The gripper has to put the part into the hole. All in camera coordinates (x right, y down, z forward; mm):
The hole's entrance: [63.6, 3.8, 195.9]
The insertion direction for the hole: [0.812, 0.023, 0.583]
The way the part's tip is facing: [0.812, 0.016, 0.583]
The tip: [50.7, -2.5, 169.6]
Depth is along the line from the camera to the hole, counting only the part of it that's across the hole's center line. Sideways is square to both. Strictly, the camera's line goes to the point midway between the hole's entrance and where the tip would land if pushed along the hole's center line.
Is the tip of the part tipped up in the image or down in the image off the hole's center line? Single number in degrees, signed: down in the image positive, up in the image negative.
0

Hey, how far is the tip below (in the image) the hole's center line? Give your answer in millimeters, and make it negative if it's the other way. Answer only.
-6

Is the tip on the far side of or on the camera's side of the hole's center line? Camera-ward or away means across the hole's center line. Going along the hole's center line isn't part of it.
camera's side
